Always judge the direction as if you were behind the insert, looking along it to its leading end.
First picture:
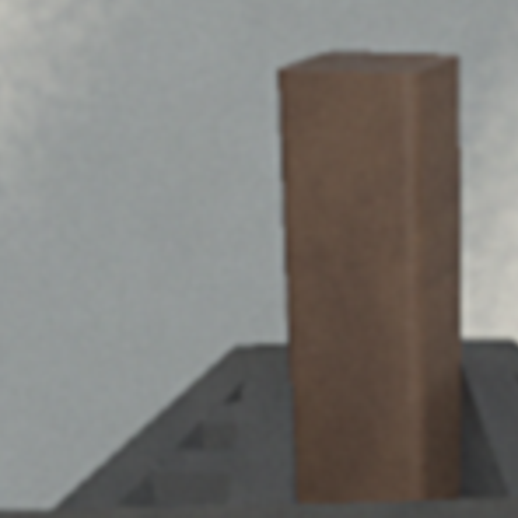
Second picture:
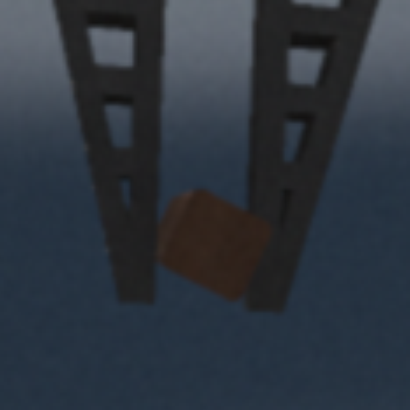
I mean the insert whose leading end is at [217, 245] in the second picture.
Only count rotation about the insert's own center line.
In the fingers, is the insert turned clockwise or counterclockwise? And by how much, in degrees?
23 deg counterclockwise
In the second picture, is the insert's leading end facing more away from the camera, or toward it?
toward
